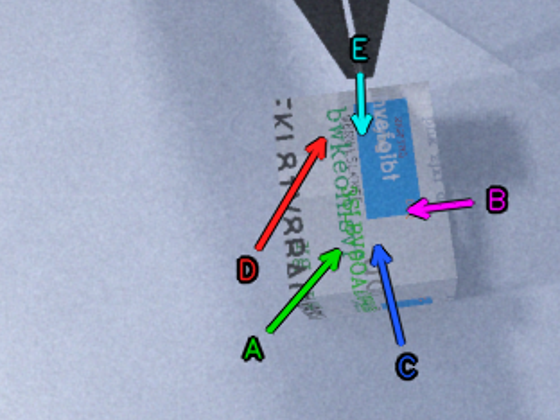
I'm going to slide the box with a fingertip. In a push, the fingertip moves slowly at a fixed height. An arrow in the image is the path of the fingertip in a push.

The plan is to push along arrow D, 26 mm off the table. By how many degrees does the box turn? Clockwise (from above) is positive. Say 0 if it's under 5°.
25
